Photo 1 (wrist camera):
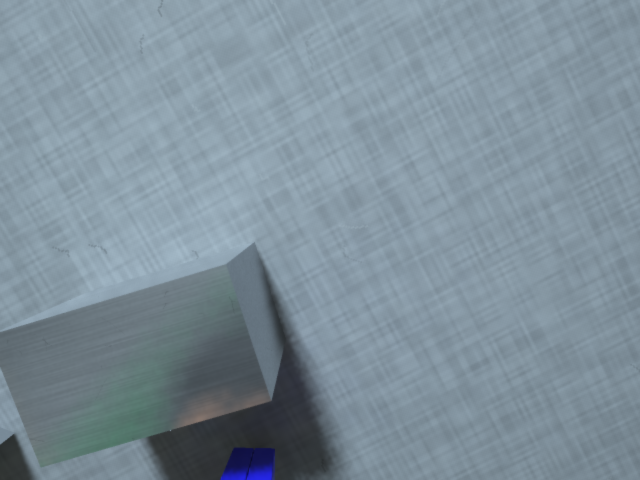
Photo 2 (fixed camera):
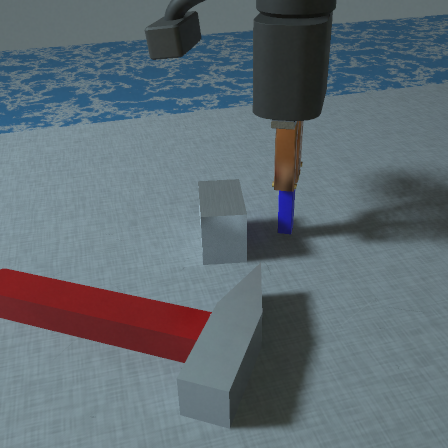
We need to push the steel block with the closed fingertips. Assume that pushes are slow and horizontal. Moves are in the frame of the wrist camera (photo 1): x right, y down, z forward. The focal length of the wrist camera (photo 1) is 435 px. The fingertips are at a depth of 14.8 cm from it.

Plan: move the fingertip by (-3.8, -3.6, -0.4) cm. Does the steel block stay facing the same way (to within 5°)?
No
